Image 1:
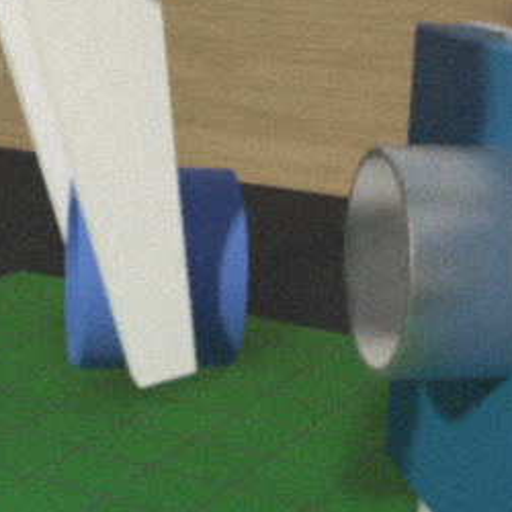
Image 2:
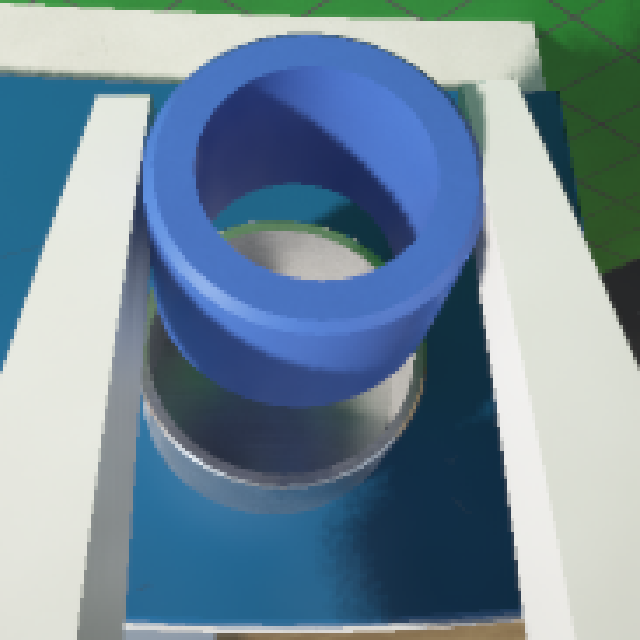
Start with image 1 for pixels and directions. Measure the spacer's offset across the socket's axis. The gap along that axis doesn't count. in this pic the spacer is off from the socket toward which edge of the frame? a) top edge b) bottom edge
b

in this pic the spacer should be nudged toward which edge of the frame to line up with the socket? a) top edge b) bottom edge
a

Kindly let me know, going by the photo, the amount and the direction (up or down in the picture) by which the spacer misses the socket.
Down, 1.0 mm
